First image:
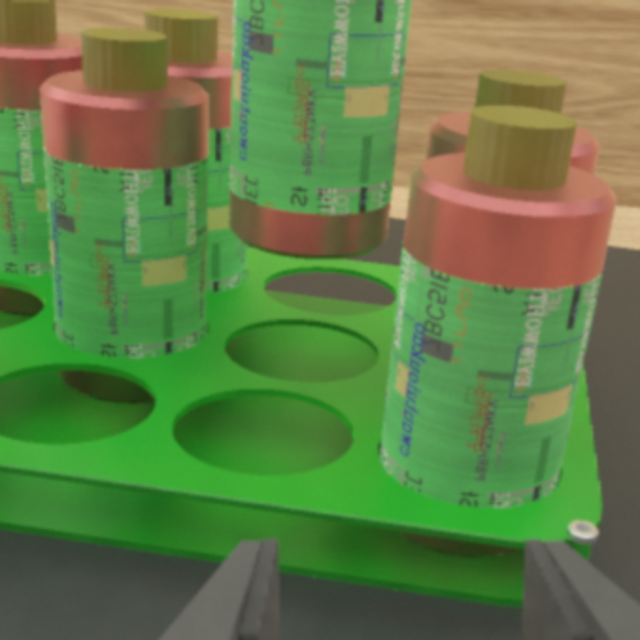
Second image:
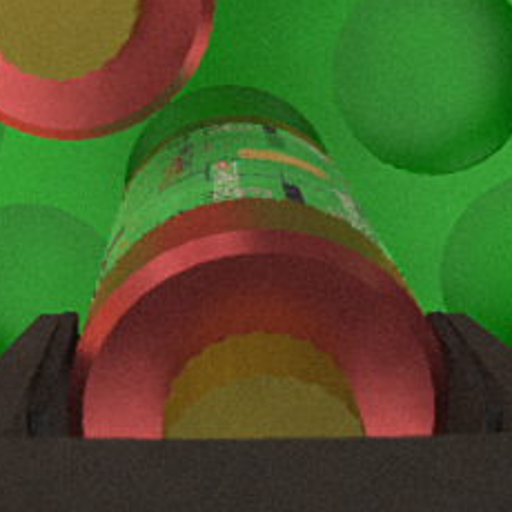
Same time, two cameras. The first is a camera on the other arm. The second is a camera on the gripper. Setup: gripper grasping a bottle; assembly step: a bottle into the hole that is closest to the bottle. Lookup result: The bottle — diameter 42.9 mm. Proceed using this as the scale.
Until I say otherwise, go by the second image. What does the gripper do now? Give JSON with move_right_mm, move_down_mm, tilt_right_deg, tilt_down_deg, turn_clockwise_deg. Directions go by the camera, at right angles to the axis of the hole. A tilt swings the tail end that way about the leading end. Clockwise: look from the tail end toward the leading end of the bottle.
{"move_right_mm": -0.5, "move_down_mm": 0.1, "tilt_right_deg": 0, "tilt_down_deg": 0, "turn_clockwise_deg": 0}
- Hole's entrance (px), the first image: [302, 348]
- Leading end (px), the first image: [308, 235]
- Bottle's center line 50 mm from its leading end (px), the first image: [320, 38]
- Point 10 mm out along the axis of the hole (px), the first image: [304, 316]
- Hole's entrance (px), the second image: [229, 188]
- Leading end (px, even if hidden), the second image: [236, 228]
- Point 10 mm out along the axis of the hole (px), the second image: [230, 199]
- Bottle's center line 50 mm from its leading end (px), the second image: [247, 321]
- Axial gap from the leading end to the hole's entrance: 33.4 mm
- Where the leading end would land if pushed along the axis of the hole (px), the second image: [231, 188]
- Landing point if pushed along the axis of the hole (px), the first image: [301, 349]

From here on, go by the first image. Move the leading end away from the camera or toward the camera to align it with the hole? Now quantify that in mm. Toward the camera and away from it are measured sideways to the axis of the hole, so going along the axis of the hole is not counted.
Away, 0.4 mm
